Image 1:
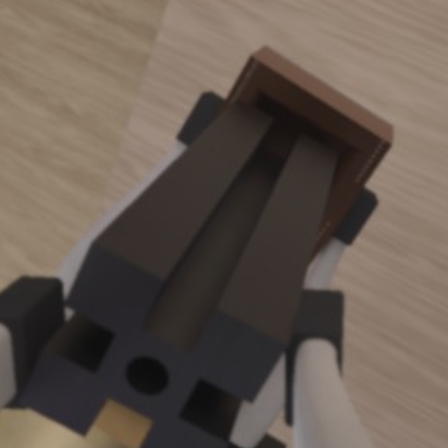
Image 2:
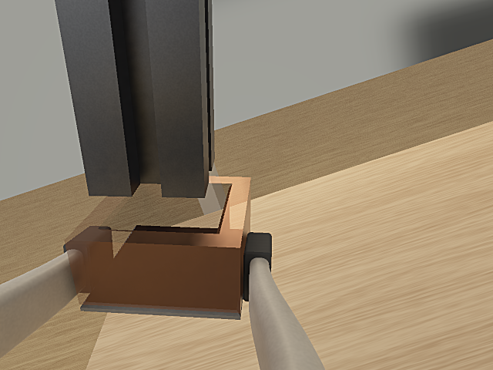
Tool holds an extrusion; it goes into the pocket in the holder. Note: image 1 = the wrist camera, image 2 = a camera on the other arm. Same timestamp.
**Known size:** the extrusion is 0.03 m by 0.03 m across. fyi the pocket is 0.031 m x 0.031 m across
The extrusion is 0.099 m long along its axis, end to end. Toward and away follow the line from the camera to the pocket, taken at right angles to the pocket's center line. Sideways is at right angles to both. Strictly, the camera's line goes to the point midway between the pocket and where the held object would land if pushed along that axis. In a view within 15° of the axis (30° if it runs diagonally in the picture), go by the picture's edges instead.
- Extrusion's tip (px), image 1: (262, 173)
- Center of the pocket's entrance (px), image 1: (279, 168)
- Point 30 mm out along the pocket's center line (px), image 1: (260, 202)
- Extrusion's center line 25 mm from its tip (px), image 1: (245, 204)
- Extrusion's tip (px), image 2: (159, 174)
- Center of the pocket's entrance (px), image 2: (173, 203)
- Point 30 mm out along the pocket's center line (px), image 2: (164, 105)
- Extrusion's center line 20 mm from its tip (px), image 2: (154, 107)
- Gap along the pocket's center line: 9.7 mm
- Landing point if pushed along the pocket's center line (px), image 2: (162, 204)
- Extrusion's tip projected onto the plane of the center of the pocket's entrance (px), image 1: (268, 164)

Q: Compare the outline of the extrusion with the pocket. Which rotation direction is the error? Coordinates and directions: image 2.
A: Counterclockwise

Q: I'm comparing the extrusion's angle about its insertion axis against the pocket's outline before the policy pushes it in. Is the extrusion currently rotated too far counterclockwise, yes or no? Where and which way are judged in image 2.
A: Yes.

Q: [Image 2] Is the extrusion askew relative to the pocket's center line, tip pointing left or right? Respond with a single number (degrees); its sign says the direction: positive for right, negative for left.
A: -1

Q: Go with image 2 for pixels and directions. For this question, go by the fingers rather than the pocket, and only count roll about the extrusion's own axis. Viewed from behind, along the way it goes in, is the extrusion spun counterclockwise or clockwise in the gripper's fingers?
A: clockwise
